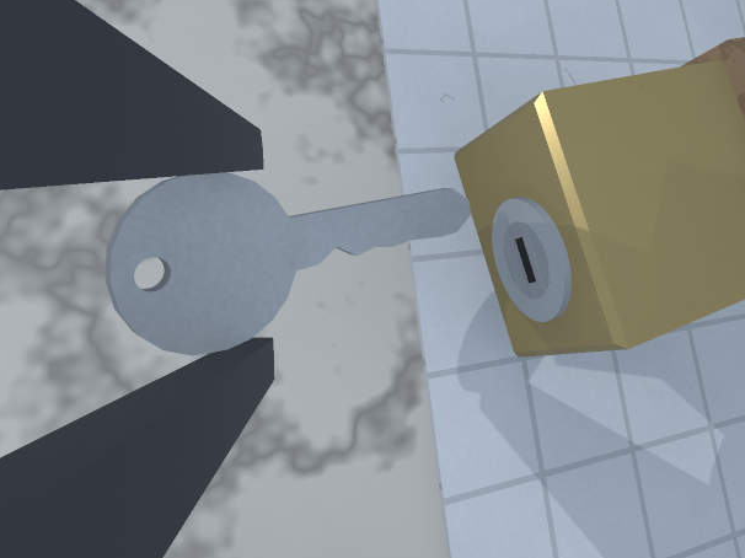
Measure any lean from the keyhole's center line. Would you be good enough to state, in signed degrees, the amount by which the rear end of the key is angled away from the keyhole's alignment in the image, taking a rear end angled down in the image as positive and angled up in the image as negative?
-2°
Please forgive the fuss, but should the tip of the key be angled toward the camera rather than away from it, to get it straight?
Yes
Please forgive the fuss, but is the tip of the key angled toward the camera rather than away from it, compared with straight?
No
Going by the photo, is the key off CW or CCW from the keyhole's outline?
It's off 16° CW.
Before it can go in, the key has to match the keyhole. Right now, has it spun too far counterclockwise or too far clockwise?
clockwise
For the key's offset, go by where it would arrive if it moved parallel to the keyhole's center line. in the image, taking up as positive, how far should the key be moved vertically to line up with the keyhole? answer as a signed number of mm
-10.8 mm
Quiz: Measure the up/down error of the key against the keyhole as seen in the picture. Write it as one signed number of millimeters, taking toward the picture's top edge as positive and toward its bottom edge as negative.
+10.8 mm
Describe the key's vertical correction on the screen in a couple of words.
Move it down
